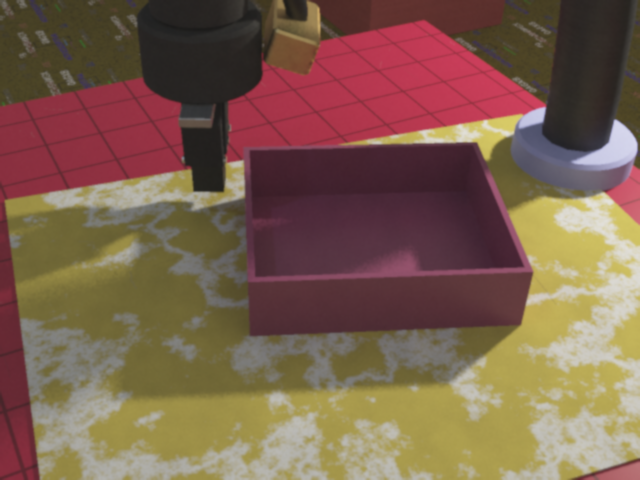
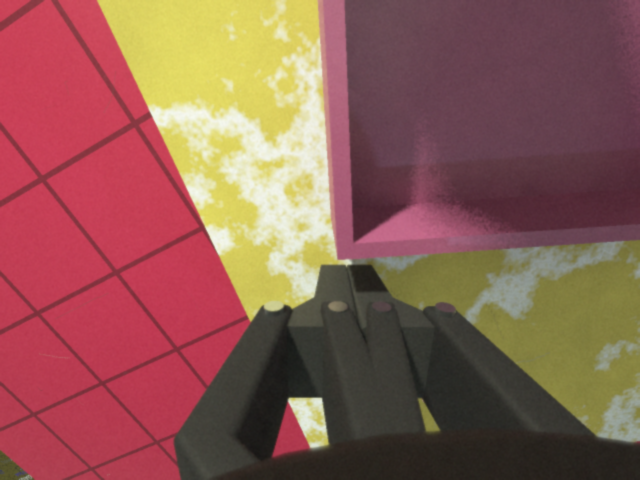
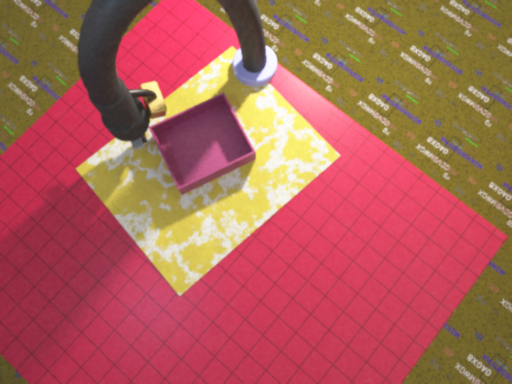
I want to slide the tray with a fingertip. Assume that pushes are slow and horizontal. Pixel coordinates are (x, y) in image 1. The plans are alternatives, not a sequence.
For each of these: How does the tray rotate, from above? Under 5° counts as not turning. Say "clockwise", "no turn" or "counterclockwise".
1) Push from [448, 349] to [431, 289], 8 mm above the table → counterclockwise
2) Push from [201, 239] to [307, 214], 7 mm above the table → clockwise
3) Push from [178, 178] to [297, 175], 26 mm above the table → clockwise
